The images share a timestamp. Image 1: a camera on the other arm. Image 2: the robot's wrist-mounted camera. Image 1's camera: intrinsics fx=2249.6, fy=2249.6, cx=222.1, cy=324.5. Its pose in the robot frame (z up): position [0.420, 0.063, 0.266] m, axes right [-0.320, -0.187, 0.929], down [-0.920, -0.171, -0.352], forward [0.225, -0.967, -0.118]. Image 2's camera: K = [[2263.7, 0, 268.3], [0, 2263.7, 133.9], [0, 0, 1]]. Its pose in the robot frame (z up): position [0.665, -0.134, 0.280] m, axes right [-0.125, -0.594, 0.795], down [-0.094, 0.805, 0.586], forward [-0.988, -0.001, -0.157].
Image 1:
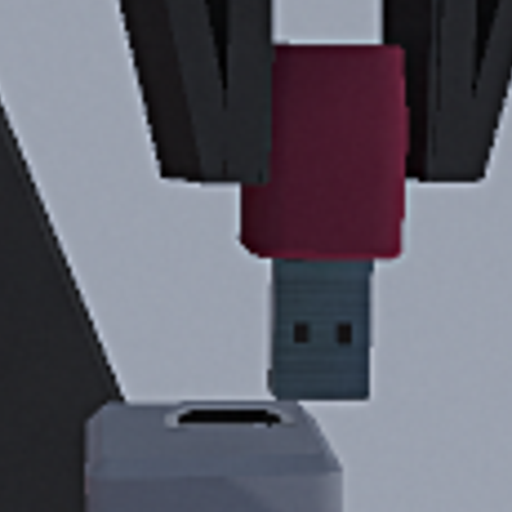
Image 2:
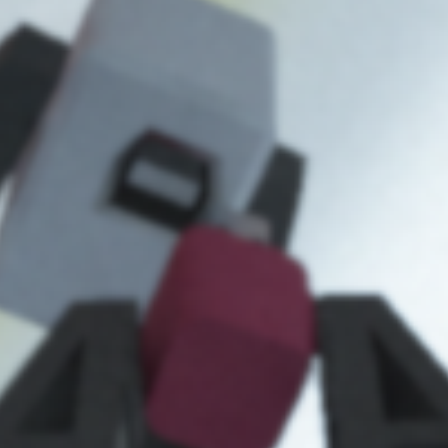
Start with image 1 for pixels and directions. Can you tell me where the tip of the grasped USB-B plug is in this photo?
(315, 394)
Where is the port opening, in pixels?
(228, 417)
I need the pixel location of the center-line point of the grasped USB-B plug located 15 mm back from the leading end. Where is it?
(320, 217)
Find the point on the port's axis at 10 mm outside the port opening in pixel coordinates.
(227, 301)
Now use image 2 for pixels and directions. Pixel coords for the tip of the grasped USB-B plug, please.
(225, 243)
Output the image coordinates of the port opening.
(164, 186)
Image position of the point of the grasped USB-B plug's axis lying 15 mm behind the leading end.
(227, 314)
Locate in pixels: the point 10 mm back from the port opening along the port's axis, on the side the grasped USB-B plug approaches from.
(158, 229)
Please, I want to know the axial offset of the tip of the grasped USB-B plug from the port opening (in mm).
2.2
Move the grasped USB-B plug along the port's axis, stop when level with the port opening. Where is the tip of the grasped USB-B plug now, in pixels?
(226, 234)
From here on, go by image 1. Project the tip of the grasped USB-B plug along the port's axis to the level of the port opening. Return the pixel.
(315, 419)
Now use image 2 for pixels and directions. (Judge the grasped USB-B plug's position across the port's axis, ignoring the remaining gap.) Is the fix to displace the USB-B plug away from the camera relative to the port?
No
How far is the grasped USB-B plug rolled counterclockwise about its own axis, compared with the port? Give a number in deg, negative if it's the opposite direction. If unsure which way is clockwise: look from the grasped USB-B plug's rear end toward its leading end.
2
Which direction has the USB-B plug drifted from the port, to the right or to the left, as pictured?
It has drifted to the right.
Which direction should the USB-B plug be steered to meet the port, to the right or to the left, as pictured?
It should be steered to the left.
